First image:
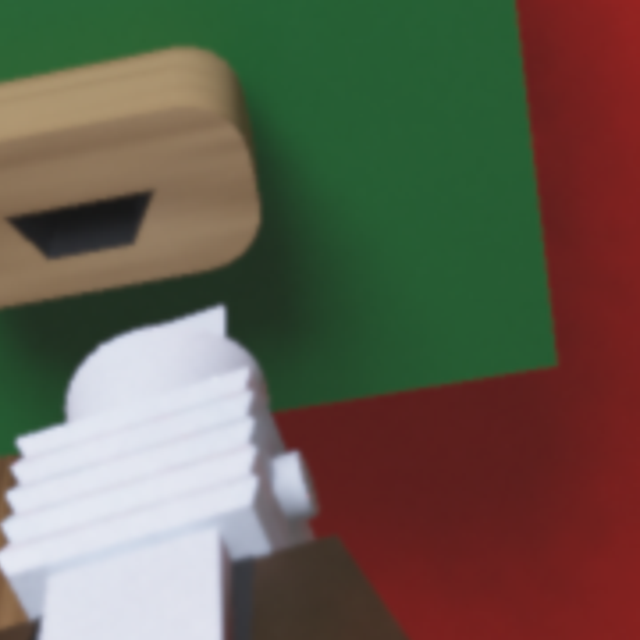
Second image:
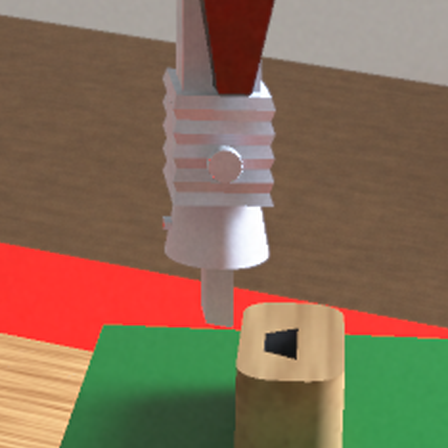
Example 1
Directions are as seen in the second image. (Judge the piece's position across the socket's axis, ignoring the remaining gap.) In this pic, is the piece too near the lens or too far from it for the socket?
Too near
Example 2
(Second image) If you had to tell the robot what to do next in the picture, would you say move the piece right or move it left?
I'd say move it right.
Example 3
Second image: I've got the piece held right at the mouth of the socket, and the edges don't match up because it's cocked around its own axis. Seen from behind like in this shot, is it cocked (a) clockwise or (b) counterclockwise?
b
